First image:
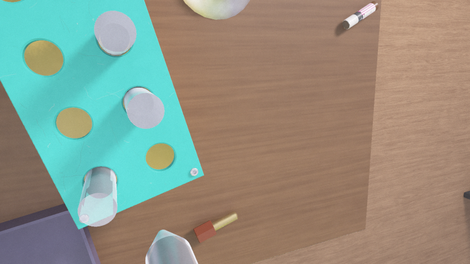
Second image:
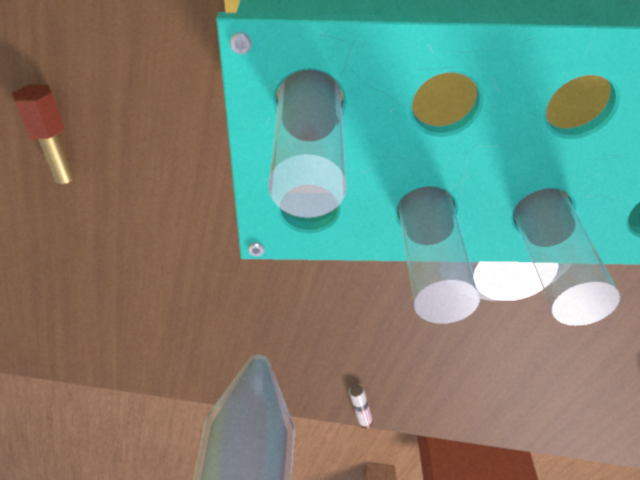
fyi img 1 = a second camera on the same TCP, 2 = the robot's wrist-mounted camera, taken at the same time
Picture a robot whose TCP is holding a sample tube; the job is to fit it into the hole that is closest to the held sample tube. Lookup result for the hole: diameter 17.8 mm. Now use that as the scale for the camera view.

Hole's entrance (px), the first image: x=160, y=157
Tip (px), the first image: x=162, y=234
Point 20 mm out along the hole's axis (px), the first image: x=166, y=167
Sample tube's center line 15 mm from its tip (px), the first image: x=169, y=256
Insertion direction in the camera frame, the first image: [-0.37, -0.20, 0.91]
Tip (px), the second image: x=259, y=360
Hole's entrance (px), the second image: x=308, y=209
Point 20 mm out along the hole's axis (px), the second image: x=307, y=254
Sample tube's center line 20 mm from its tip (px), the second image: x=246, y=453
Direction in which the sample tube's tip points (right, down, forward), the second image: [0.03, -0.66, 0.75]
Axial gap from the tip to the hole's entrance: 0.0656 m
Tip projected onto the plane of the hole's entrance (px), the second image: x=277, y=175
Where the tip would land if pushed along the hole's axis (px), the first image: x=146, y=179
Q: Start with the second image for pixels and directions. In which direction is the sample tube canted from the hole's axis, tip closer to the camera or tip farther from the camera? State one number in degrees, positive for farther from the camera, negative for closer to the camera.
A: 0
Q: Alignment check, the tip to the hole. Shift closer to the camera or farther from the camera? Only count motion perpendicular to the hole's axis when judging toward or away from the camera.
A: Farther
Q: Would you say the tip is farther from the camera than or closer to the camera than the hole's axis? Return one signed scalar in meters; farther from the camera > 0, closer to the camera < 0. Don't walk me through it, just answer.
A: -0.0122
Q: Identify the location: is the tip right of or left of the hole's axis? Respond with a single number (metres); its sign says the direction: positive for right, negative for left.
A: -0.0101
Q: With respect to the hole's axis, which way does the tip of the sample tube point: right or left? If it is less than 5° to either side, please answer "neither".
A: neither
